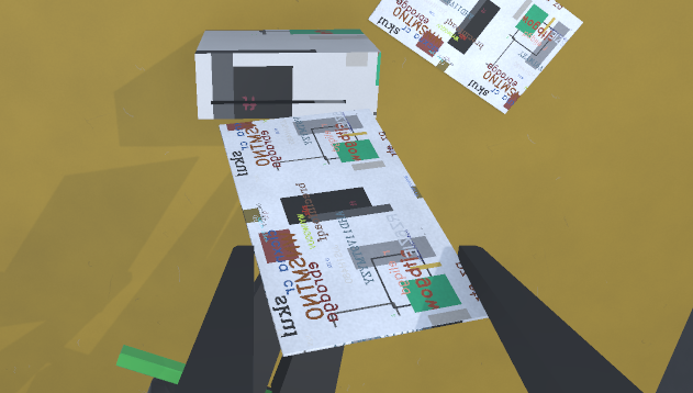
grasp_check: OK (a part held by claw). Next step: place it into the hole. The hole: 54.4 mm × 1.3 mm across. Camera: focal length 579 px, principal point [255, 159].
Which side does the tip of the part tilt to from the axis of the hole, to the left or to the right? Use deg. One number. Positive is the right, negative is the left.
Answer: -9
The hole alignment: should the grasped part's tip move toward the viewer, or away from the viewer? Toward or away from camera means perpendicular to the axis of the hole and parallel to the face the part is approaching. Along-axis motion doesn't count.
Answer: away
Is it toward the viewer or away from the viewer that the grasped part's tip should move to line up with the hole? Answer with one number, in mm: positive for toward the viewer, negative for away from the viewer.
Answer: -4.8
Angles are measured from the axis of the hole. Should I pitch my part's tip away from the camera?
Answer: Yes.
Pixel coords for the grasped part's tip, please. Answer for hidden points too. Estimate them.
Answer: [295, 117]
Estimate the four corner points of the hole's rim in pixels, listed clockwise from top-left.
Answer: [214, 101], [342, 100], [342, 103], [214, 104]
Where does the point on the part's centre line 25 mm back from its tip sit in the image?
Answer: [317, 165]
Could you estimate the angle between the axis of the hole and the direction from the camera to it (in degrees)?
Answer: 17
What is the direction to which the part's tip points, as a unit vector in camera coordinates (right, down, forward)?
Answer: [-0.22, -0.66, 0.72]
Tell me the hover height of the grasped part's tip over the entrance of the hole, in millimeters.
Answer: 35.7
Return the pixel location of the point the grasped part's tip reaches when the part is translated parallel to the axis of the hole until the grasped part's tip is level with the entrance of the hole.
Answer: [290, 88]
